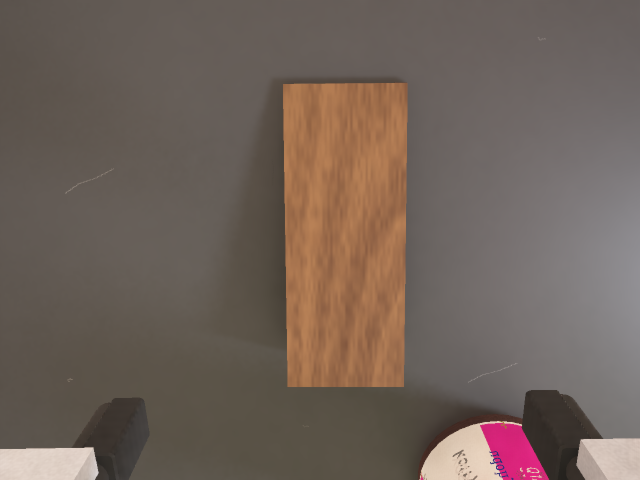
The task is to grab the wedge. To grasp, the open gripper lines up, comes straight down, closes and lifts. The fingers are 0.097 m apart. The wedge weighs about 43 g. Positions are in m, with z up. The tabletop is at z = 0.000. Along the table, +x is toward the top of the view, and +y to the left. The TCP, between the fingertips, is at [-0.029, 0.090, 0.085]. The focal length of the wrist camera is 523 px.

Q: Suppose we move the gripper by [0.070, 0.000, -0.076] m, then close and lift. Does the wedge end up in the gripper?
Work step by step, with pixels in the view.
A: Open fingertips: [194, 115] and [468, 107]
Their height above the table: 0.009 m
Way in: clear.
Between the pads: nothing. They close 0.003 m short of it.
Answer: No.
